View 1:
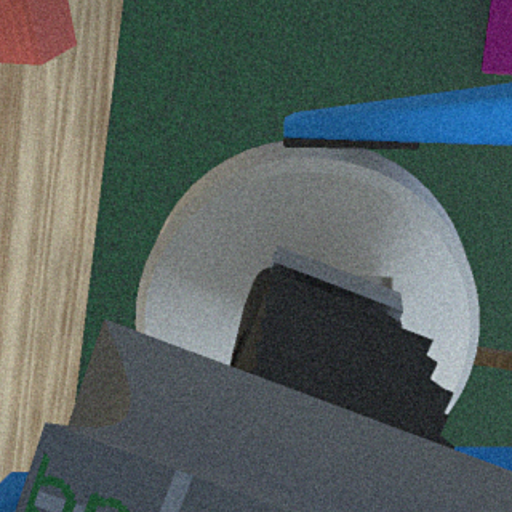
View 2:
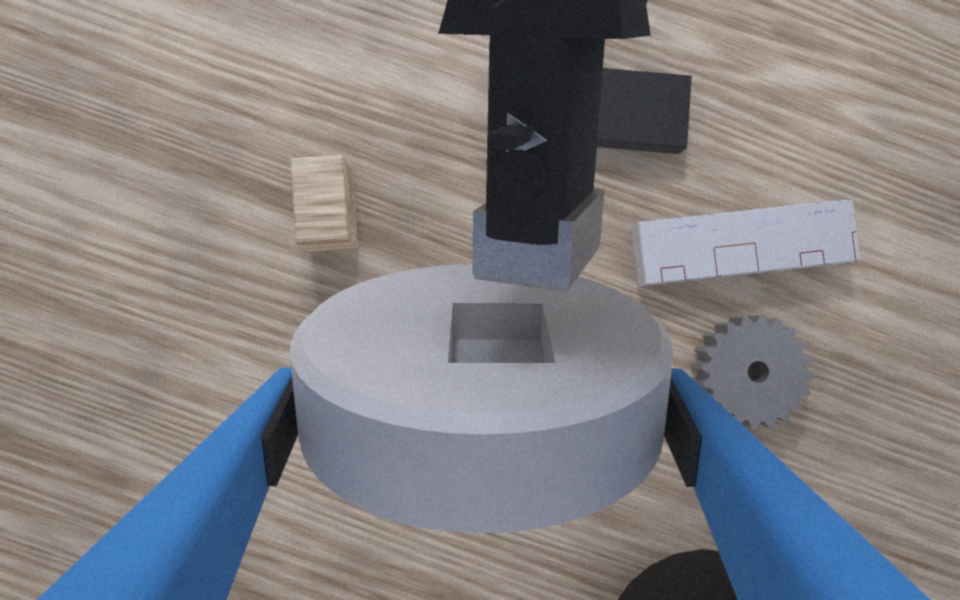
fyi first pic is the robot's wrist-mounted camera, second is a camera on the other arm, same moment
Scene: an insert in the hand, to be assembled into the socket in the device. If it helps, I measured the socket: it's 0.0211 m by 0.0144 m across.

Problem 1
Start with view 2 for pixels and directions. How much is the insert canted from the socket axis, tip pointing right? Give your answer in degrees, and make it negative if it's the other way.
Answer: -0.8

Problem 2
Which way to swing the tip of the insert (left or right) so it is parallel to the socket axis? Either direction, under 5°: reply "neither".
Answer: neither

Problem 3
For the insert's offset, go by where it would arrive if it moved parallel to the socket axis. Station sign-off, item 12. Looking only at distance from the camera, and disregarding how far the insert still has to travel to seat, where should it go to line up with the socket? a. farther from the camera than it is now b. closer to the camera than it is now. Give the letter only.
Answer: b

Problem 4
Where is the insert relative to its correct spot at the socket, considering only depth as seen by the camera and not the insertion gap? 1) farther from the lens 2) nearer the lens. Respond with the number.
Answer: 1

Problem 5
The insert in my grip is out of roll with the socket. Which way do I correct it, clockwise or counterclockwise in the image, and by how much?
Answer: Counterclockwise, by 20.4°.

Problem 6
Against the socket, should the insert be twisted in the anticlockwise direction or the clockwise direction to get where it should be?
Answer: anticlockwise
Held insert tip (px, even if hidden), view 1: (323, 305)
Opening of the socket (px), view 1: (325, 317)
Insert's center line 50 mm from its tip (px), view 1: (315, 450)
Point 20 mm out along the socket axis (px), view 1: (325, 365)
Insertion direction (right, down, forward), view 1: [0.03, -0.38, 0.93]
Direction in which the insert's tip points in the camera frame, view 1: [0.04, -0.36, 0.93]
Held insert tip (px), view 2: (539, 264)
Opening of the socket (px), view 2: (499, 330)
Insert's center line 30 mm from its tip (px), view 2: (551, 41)
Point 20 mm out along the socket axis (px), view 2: (501, 197)
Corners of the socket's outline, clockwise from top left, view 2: (452, 303), (542, 303), (555, 363), (447, 362)
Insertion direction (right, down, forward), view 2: [0.00, 0.93, 0.37]
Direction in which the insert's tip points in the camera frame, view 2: [-0.02, 0.93, 0.36]
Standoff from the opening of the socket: 10.1 mm
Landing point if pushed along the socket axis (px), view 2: (537, 329)
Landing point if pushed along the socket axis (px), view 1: (323, 284)

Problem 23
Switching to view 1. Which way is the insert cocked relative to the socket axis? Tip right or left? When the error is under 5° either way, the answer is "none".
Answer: none

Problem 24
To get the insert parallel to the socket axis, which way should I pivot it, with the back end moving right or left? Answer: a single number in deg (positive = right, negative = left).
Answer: +0.7
